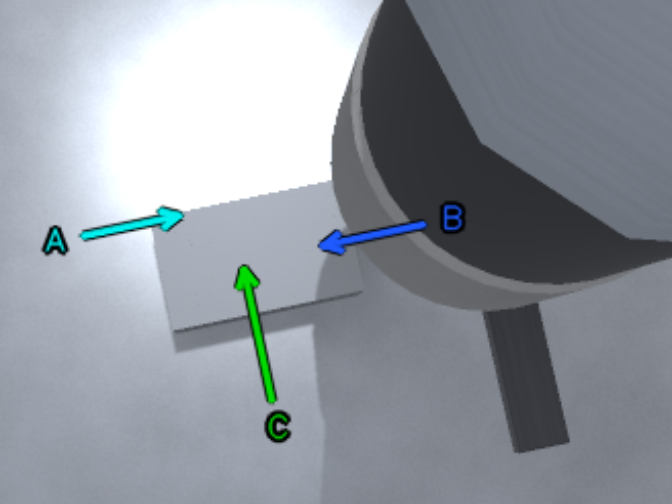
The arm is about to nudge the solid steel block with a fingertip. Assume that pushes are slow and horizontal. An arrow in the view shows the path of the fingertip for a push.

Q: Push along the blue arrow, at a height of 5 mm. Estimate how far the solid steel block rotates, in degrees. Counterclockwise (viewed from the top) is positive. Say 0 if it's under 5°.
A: 0
